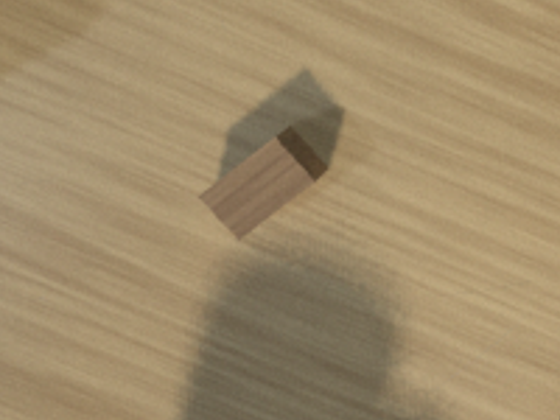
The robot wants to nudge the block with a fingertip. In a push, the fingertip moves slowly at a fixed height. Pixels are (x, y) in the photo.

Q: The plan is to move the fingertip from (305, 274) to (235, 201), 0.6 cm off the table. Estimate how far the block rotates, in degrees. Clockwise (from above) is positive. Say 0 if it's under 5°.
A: 40
